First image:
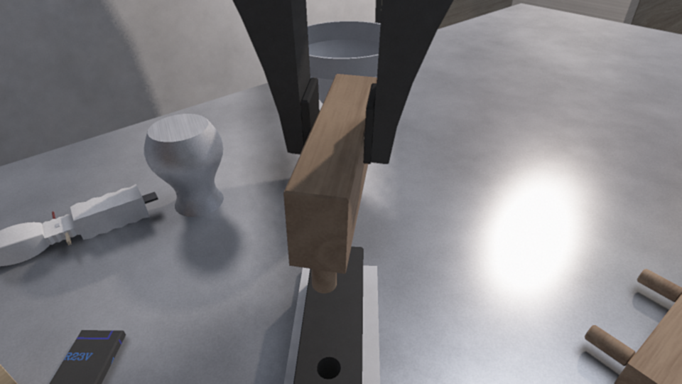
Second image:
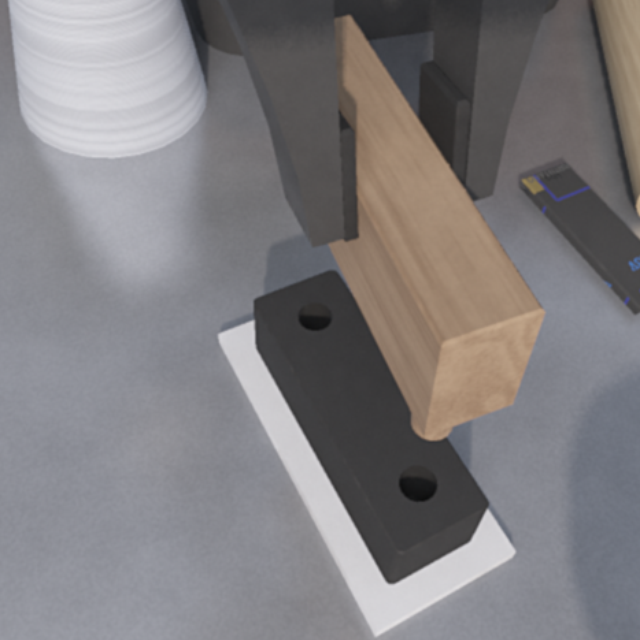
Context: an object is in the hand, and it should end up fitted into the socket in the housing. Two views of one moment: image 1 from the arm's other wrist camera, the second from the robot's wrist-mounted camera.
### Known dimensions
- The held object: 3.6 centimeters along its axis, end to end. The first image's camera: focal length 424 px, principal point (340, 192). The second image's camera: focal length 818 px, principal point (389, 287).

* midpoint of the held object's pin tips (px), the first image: (338, 229)
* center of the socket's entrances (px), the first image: (333, 310)
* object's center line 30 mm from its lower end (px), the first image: (340, 143)
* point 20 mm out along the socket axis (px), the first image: (331, 269)
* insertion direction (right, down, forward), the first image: [0.02, 0.80, 0.60]
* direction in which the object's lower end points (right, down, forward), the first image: [-0.02, 0.78, 0.62]
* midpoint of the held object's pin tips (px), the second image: (377, 314)
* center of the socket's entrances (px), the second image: (363, 394)
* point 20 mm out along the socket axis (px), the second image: (372, 338)
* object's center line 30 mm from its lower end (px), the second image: (386, 184)
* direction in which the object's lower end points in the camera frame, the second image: [-0.05, 0.60, 0.80]
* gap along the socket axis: 0.033 m
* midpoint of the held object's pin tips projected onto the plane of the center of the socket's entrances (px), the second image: (361, 413)
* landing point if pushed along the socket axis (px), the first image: (340, 301)
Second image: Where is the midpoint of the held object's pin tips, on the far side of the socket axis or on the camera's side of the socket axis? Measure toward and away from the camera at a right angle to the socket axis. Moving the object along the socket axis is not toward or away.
camera's side
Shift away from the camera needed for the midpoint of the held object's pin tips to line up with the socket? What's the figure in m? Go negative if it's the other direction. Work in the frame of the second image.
+0.004
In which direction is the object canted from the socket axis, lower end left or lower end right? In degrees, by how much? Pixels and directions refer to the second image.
right, 2.8°
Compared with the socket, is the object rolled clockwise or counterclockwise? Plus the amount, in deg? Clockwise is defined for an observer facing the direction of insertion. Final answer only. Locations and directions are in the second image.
clockwise, 6.7°
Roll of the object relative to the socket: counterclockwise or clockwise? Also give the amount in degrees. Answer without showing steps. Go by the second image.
clockwise, 6.7°
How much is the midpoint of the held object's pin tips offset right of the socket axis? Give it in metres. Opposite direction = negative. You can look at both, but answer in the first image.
+0.003
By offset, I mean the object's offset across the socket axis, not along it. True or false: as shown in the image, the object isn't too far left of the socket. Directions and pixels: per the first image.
True
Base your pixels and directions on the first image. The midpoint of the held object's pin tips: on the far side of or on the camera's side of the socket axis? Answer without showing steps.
far side
